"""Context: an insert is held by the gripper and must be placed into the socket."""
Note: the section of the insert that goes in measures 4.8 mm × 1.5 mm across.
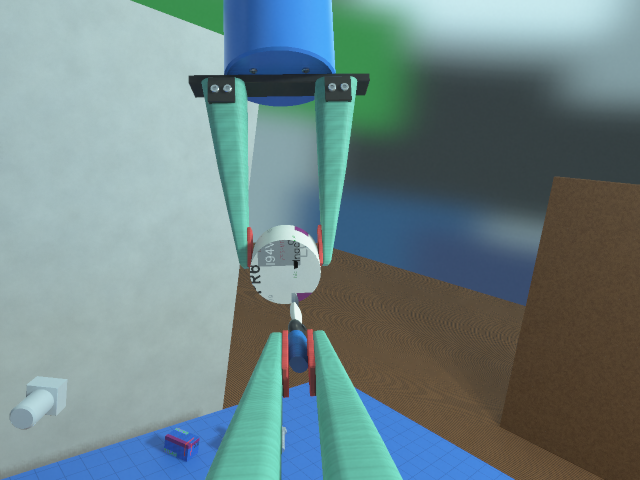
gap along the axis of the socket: 45.6 mm
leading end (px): [295, 295]
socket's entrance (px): [295, 264]
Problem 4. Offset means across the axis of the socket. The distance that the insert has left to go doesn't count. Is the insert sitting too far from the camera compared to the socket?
No
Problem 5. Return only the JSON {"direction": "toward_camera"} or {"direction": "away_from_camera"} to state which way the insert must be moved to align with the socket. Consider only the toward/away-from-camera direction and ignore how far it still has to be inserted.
{"direction": "away_from_camera"}
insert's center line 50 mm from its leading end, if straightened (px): [296, 356]
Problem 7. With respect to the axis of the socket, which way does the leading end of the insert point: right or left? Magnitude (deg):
left, 1°
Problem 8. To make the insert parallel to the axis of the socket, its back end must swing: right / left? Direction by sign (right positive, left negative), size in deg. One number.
-1
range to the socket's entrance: 26.6 cm
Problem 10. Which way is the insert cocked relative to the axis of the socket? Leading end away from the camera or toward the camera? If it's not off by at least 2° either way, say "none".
toward
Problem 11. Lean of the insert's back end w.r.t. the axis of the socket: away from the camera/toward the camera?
away
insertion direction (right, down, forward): [-0.06, -0.36, 0.93]
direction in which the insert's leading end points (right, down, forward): [-0.08, -0.42, 0.90]
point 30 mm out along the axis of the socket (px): [296, 288]
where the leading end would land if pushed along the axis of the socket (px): [294, 258]
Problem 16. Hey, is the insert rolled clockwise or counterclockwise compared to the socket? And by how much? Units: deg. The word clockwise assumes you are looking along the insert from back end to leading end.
Hard to tell from this view: probably between 19° counterclockwise and 52° counterclockwise. I'd look again from closer, or from another side.
